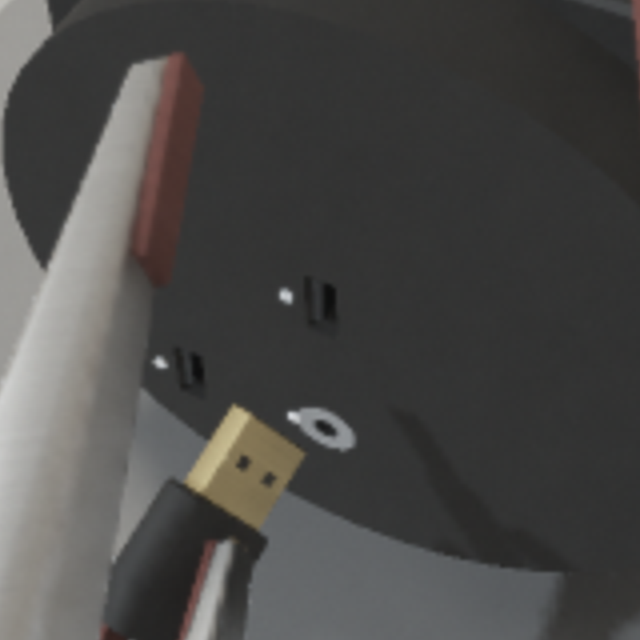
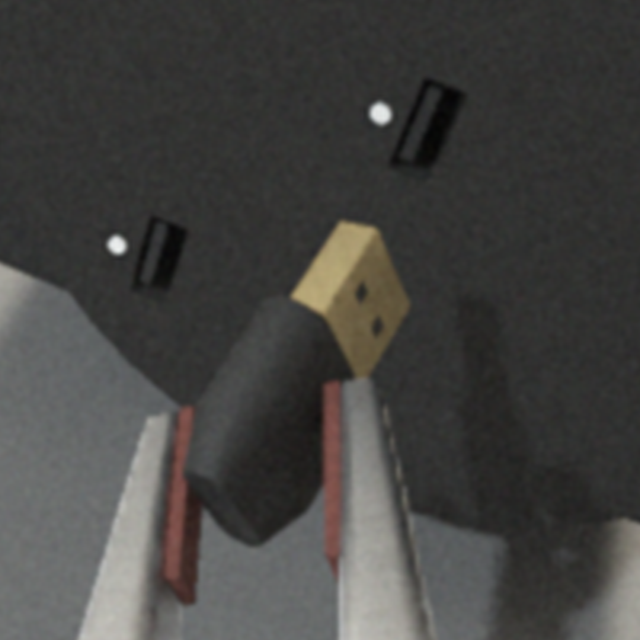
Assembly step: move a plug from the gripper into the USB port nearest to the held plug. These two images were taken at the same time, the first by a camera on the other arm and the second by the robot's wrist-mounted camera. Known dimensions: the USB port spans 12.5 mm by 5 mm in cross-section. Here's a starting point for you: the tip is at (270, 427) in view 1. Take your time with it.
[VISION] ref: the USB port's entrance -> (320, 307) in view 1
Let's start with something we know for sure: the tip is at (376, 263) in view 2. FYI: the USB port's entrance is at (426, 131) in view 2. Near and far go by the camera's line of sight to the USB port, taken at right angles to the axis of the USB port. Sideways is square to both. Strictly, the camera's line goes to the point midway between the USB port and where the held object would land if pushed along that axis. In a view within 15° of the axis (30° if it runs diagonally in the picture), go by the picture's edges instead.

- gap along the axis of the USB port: 15.6 mm
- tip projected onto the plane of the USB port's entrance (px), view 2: (405, 183)
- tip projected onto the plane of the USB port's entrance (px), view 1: (322, 337)
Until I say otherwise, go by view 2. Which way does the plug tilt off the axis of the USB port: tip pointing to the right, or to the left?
right
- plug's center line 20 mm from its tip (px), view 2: (279, 419)
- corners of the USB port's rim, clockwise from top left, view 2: (425, 75), (469, 94), (428, 184), (386, 167)
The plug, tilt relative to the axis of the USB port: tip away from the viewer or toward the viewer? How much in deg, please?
toward, 22°
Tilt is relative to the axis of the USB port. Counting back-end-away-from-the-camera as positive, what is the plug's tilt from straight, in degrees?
22 degrees
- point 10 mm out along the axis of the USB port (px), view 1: (287, 364)
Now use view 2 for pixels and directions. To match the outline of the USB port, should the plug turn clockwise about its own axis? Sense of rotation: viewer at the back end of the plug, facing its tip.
yes
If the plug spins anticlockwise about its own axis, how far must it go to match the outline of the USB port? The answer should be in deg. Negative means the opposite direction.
-32
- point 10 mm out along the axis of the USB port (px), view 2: (410, 179)
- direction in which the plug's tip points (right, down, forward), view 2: [0.48, -0.75, 0.46]
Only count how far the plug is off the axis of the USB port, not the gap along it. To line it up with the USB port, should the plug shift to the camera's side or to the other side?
the camera's side
